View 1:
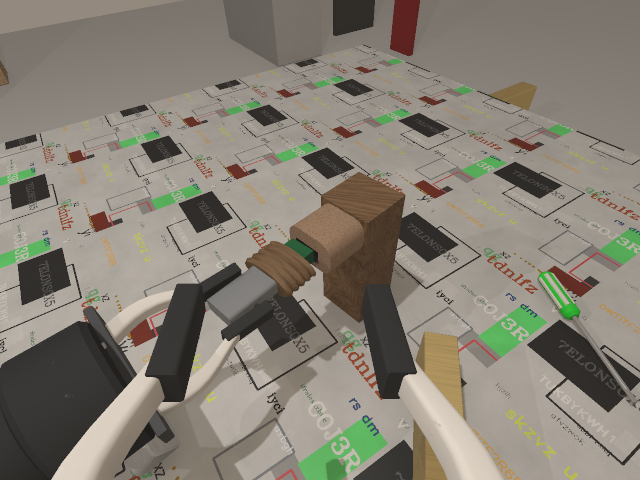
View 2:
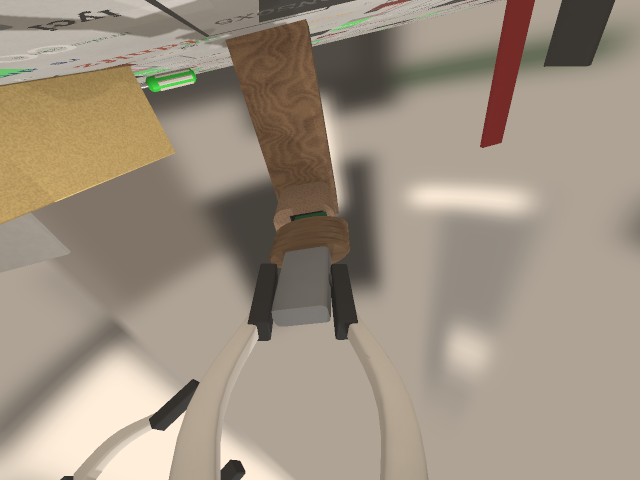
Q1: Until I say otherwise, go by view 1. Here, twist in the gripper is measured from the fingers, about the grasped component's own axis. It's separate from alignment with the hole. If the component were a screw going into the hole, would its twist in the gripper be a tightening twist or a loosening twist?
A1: It would be a loosening twist of 15 degrees.
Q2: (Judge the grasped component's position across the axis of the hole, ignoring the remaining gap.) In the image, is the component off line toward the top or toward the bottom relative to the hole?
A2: Toward the top
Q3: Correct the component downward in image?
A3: Yes
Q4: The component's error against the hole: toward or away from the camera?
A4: Away
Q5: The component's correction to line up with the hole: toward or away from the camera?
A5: Toward
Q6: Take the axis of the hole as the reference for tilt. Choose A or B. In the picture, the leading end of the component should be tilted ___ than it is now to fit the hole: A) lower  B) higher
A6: A
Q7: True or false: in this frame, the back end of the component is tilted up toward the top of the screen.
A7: False
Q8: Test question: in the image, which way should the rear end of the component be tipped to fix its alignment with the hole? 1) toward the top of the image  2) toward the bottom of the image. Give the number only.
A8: 1
